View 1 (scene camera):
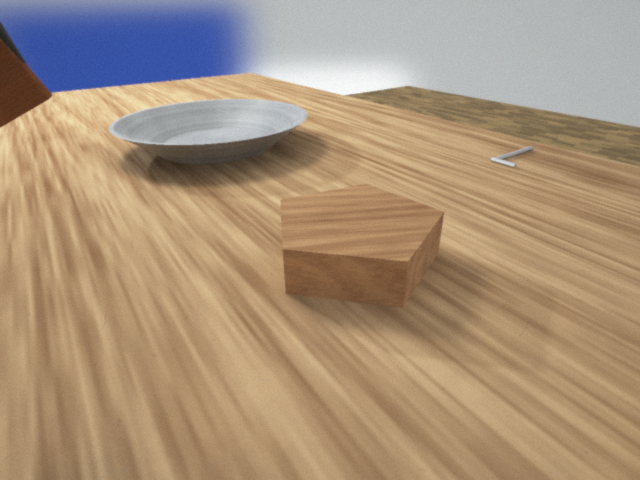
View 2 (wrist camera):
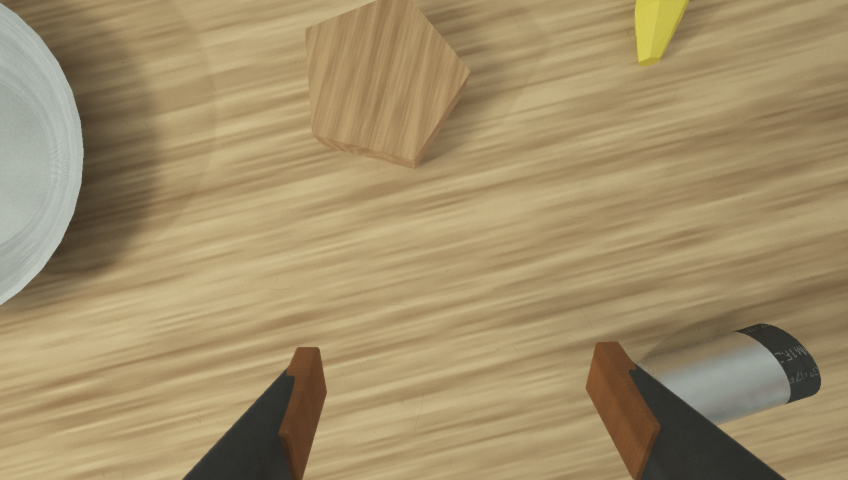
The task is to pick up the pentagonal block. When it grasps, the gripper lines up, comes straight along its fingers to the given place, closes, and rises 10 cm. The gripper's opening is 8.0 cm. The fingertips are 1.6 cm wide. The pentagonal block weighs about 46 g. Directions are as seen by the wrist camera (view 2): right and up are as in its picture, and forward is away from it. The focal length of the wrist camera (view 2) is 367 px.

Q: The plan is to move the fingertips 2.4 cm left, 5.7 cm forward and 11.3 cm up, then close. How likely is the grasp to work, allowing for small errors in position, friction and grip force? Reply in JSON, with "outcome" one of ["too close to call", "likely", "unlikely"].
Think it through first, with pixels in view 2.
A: Open fingertips: (304, 76) and (480, 74)
Their height above the table: 1.5 cm
Way in: clear.
The fingers overlap it by 1.0 cm from their tips.
Width at the pads: 7.1 cm
Once gripped, the pads press on it head-on.
Weight: about 46 g
Center of mass: (383, 86)
The pads can hold that.
Answer: {"outcome": "likely"}

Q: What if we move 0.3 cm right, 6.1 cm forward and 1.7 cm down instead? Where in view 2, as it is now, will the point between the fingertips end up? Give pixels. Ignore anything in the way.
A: (451, 358)

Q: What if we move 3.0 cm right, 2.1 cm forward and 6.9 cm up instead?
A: (536, 154)

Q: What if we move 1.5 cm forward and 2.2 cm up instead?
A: (453, 287)

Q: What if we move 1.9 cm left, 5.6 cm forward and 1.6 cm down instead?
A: (403, 360)

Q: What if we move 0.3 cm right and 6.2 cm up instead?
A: (466, 163)

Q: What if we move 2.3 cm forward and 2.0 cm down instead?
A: (451, 400)

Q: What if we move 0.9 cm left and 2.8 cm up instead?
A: (427, 273)
